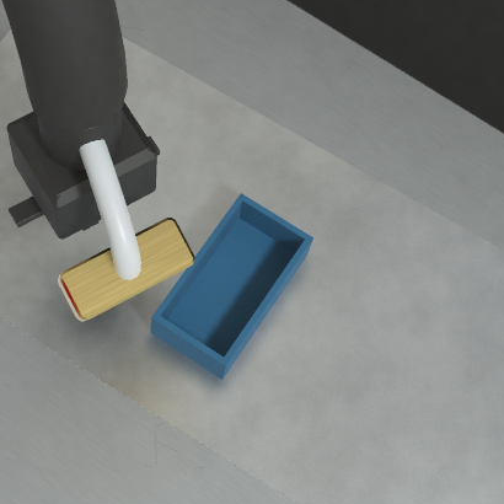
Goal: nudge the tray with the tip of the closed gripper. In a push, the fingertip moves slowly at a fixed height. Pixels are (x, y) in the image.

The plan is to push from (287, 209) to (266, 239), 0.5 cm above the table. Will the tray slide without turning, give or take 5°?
Yes.
